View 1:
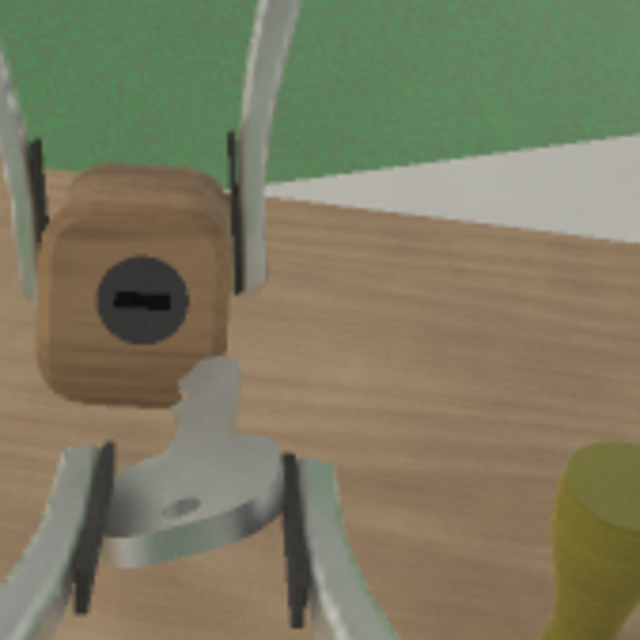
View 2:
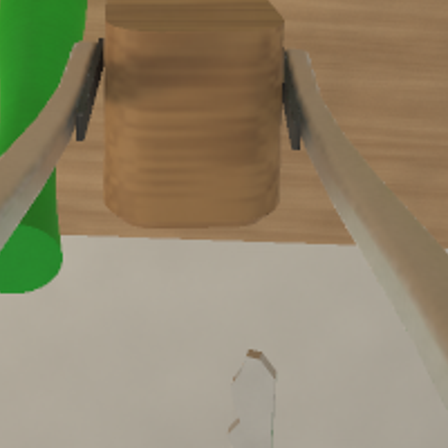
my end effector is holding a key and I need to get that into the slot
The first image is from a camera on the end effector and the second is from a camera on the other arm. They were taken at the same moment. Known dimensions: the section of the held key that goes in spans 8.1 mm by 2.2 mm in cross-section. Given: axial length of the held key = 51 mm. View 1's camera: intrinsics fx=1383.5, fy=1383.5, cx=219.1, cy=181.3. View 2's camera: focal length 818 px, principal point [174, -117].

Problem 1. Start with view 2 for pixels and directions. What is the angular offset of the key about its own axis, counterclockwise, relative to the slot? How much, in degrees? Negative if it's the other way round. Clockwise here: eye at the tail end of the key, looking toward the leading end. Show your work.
Across its leading end, its midline runs from [247, 352] to [260, 355]
Matched to the slot, that would run from [247, 354] to [260, 354]
So it's rolled about 20° counterclockwise
=> 20
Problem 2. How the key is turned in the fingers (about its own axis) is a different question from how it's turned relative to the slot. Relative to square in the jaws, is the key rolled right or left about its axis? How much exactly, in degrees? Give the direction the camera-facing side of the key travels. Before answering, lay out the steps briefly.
Across its leading end, its midline runs from [247, 352] to [260, 355]
Square in the fingers, that would run from [247, 354] to [260, 354]
So it's rolled about 20° left
=> 20° left
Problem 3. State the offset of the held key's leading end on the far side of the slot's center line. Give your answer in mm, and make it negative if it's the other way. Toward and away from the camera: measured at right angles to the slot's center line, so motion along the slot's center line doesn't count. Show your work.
View 2: leading end at [254, 354], slot at [196, 192]
View 1: leading end at [210, 366], slot at [142, 300]
Let g be the gap along the axis, d the offset away from view 2's camera, and s the offset to the right in view 2
s ≈ 10.7 mm
In view 2 it looks 26.6 mm out along the axis: 0.91 g - 0.42 d + 0.02 s = 26.6
In view 1 it looks 6.5 mm out along the axis: 0.29 g + 0.91 d - 0.29 s = 6.5
Solving: g = 29.5 mm, d = 1.1 mm
=> 1.1
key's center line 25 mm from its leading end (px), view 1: [198, 438]
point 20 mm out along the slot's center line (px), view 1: [133, 342]
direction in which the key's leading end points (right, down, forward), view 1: [0.04, -0.20, 0.98]
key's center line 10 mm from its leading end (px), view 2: [251, 407]
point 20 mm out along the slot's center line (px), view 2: [194, 302]
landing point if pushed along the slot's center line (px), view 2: [258, 193]
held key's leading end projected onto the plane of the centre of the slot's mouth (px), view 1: [213, 301]
